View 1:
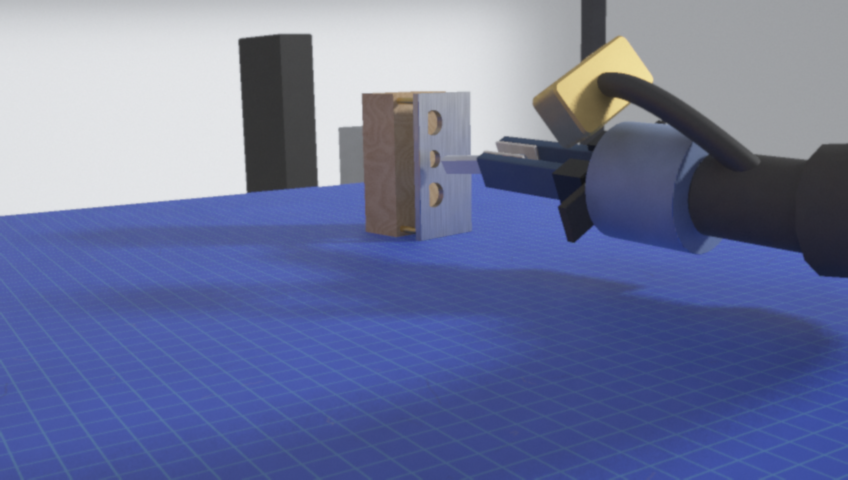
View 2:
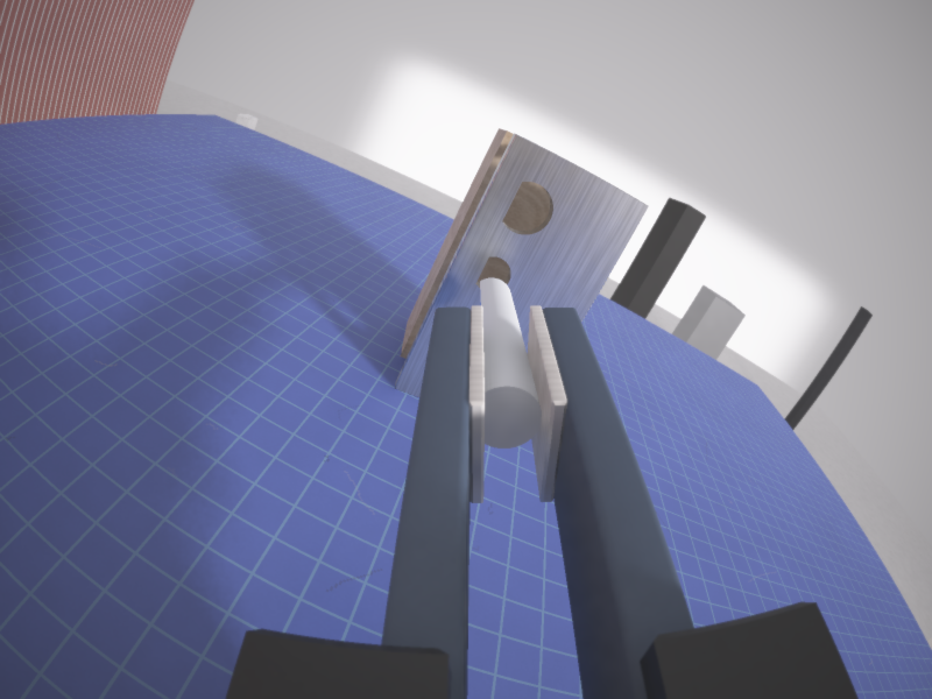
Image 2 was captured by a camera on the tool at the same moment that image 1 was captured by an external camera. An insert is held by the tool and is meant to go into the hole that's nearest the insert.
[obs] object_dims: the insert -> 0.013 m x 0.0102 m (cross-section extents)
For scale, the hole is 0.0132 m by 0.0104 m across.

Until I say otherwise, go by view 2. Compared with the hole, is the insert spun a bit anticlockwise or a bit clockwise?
anticlockwise
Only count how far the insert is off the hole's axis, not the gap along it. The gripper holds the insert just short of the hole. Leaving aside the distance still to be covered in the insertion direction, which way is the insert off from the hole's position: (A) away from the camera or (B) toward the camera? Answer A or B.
A
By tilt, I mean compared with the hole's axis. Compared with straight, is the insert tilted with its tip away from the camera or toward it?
It's tilted with its tip away from the camera.
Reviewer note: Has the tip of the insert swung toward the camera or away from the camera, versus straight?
The tip has swung 6° away from the camera.
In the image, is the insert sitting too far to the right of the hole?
No
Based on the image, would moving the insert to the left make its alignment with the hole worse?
Yes
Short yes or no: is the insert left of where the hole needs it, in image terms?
Yes
